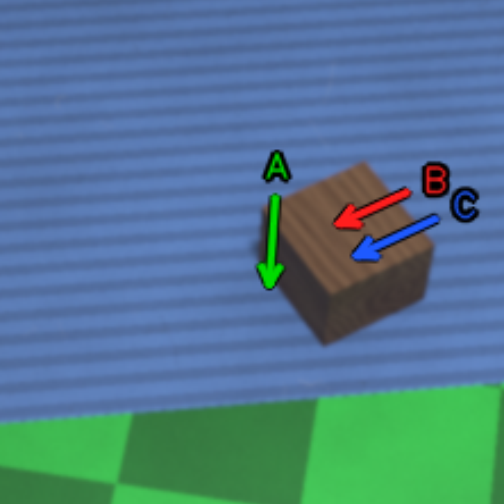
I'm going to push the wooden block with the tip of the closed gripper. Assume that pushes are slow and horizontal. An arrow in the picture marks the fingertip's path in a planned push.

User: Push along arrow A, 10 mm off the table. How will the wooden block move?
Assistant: It slides, and turns counterclockwise by about 45° (seen from above).
